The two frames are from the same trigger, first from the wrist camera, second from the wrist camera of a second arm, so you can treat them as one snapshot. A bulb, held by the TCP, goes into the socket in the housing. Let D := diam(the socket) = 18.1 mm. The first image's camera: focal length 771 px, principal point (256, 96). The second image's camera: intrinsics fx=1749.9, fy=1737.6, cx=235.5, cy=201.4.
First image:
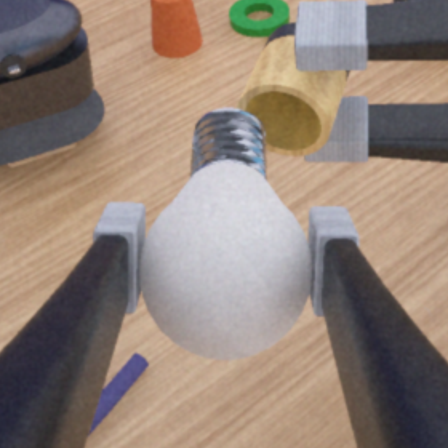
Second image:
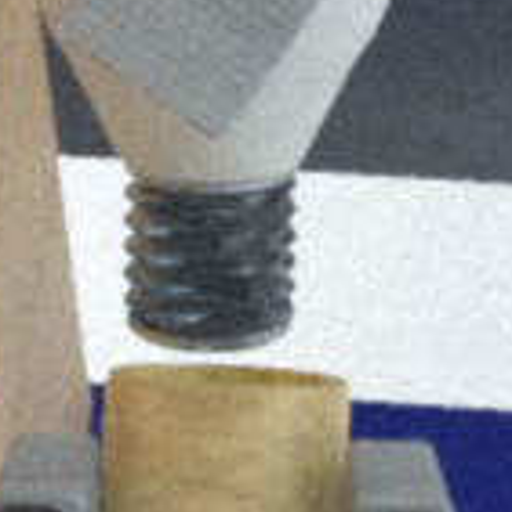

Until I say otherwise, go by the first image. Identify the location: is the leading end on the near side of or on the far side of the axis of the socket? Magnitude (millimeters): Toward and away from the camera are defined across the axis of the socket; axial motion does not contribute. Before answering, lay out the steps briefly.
The first image: leading end at (229, 132), socket at (282, 121)
The second image: leading end at (209, 324), socket at (228, 374)
Let g be the gap along the axis, d the offset away from the first image's camera, and s the offset to the right in the first image
s ≈ -10.3 mm
In the first image it looks 6.7 mm out along the axis: 0.72 g + 0.69 d + 0.03 s = 6.7
In the second image it looks -2.1 mm across the axis (right is positive): -0.93 d - 0.37 s = -2.1
Solving: g = 3.6 mm, d = 6.4 mm
=> 6.4 mm to the far side
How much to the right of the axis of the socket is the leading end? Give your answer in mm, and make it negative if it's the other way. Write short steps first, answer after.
Leading end at (229, 132), socket at (282, 121)
Gap along the axis ≈ 3.6 mm
Pushed straight in, it lands at (234, 121)
Its miss has a component of 44.6 px left
Scale that way ≈ 4.34 px/mm
Offset = 44.6 / 4.34 = 10.3 mm
=> -10.3
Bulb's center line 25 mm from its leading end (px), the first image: (227, 218)
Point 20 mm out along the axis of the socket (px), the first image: (257, 185)
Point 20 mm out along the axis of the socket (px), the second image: (239, 156)
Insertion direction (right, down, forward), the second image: [-0.05, 1.00, 0.00]
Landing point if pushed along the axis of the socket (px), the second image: (207, 361)
